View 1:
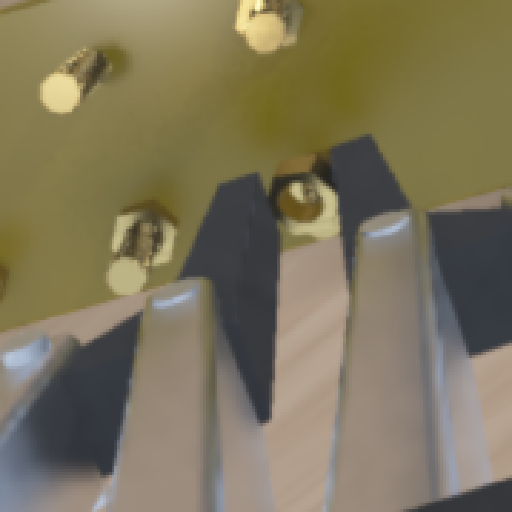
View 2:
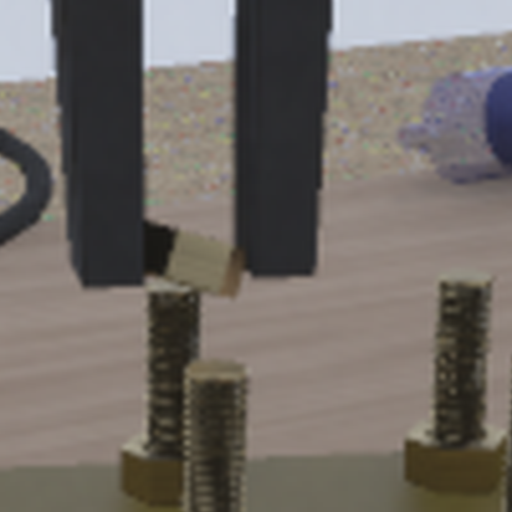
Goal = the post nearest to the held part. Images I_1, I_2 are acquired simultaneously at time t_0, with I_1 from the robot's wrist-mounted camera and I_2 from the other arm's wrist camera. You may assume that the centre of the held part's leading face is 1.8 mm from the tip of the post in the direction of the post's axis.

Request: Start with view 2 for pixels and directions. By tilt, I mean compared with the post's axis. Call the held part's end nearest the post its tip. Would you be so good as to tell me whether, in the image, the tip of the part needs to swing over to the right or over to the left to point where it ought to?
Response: It needs to swing 16° over to the right.

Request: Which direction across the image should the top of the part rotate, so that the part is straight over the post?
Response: Left

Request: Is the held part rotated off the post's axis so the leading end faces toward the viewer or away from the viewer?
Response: toward

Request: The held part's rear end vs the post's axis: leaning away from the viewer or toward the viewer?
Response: away

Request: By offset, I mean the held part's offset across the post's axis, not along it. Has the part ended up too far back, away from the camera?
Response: No

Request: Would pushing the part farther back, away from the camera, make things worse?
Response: No

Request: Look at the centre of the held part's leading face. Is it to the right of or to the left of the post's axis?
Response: right

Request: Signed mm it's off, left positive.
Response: -1.0 mm

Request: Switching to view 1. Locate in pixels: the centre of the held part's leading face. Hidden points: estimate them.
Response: (310, 184)

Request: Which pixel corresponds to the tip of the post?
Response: (323, 221)

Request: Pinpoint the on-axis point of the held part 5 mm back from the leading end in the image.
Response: (301, 203)

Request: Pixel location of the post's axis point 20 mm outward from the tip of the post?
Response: (325, 270)

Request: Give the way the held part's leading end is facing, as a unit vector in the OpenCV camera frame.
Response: [0.21, -0.45, 0.87]

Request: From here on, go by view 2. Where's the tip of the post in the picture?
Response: (173, 285)

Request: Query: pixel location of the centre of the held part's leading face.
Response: (183, 284)

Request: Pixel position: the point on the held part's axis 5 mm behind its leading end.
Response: (197, 235)

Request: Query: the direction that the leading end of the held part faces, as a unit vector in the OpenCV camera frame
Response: [-0.27, 0.95, 0.13]

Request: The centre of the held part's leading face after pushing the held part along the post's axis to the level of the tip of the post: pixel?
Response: (183, 302)

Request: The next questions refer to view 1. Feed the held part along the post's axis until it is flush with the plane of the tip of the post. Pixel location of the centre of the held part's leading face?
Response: (310, 181)
